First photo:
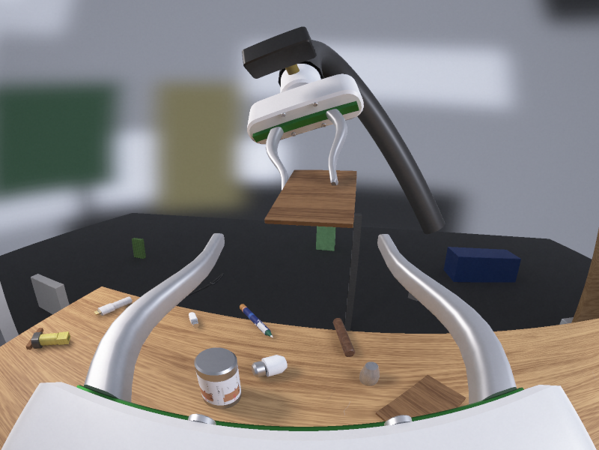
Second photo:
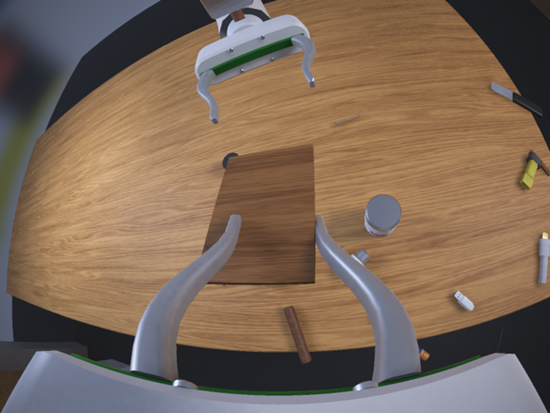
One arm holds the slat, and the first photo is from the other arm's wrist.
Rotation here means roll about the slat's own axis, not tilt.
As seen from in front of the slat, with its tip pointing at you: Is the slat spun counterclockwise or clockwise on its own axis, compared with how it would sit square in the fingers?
clockwise
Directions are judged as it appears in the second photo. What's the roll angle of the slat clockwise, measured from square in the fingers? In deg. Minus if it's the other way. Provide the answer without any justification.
-15.4
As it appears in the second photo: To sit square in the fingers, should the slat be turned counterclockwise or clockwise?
clockwise
